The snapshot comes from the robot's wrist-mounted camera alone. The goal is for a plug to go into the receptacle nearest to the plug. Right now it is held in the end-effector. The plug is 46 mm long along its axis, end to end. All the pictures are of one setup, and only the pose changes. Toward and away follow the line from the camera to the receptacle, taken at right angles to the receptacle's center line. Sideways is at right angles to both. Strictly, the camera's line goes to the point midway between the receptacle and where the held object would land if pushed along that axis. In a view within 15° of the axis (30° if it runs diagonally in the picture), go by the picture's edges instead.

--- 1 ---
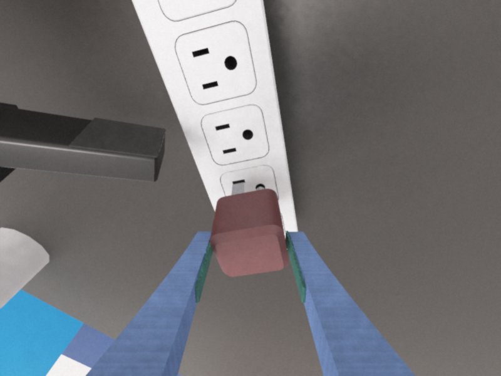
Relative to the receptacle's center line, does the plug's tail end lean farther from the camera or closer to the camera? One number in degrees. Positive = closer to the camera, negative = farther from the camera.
0
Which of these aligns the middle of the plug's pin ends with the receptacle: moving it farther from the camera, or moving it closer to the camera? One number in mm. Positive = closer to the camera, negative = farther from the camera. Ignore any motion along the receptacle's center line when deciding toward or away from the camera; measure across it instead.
0
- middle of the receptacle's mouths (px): [250, 189]
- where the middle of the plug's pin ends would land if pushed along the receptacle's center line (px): [250, 189]
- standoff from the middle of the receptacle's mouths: 2 mm

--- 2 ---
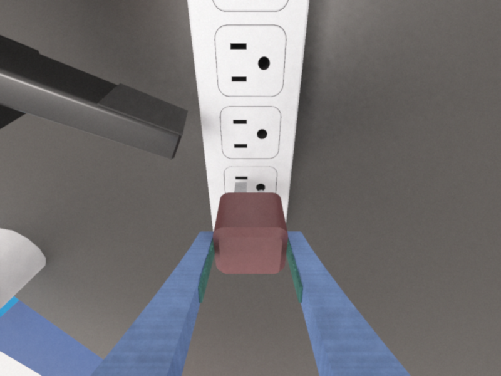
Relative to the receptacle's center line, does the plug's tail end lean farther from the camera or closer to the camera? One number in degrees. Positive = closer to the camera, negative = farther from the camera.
0
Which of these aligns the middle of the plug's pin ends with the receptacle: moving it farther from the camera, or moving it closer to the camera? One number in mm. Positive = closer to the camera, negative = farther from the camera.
0
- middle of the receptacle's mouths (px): [250, 187]
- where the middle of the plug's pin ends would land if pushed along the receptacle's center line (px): [250, 187]
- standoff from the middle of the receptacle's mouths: 6 mm

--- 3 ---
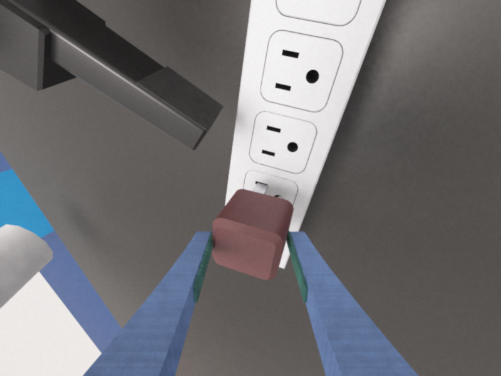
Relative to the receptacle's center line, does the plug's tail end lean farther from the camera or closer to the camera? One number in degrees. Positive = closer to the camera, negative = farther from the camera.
1
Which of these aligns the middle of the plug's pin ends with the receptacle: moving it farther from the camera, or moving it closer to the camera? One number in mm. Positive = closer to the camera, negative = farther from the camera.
-1
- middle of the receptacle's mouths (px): [267, 196]
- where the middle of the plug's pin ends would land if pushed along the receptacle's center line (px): [270, 195]
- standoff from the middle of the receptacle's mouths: 2 mm

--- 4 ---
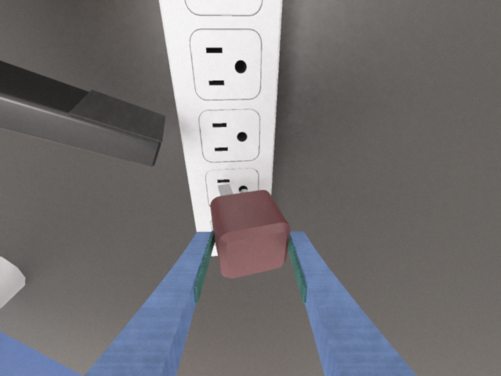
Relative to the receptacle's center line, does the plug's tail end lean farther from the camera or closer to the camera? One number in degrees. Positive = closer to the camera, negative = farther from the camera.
-1
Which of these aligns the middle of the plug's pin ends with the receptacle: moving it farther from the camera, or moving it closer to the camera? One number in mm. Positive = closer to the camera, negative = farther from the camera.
-2
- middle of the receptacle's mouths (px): [233, 190]
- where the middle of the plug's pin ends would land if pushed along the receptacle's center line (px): [232, 187]
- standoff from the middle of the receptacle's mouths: 6 mm

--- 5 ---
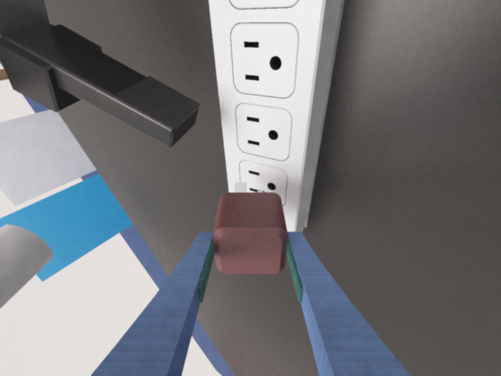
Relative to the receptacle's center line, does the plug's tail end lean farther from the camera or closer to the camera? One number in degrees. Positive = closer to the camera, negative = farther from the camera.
19
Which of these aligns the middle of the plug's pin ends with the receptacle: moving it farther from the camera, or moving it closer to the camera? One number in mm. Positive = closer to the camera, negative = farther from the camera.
1
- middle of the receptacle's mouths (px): [262, 184]
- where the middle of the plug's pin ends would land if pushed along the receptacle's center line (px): [258, 182]
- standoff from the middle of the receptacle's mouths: 10 mm

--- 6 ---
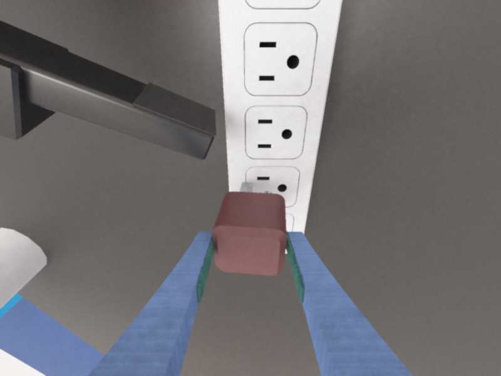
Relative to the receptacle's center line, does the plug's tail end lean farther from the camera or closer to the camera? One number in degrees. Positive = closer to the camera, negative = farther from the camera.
1
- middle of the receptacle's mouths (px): [271, 188]
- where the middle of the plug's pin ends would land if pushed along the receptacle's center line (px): [256, 189]
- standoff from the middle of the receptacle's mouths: 4 mm

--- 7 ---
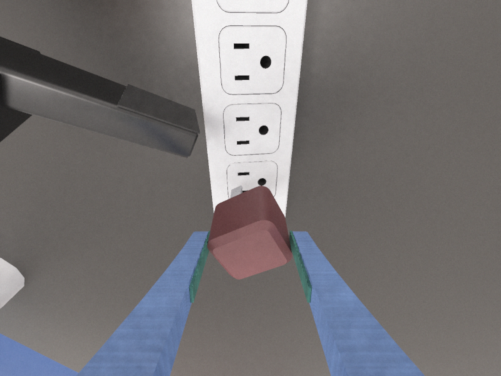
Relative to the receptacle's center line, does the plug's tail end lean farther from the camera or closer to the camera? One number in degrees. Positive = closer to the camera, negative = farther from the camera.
2
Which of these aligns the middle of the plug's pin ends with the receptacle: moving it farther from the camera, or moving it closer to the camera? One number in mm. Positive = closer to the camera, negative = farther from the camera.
-1
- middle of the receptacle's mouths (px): [252, 182]
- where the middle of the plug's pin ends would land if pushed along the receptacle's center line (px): [248, 182]
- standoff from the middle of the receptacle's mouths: 11 mm

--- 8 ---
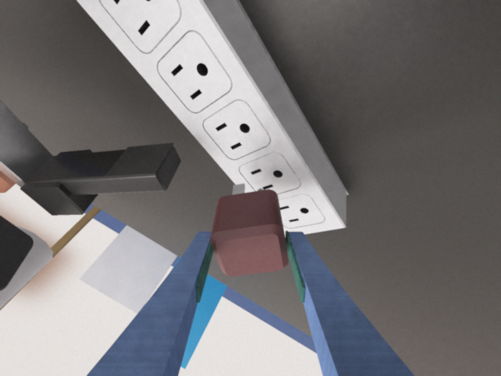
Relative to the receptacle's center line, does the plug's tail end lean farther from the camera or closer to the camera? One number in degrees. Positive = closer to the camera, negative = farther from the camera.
16
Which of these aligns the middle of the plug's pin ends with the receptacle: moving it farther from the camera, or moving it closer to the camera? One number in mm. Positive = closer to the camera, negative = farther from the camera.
6
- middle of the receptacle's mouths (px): [269, 177]
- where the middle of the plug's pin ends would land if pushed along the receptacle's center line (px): [255, 179]
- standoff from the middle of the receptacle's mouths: 11 mm
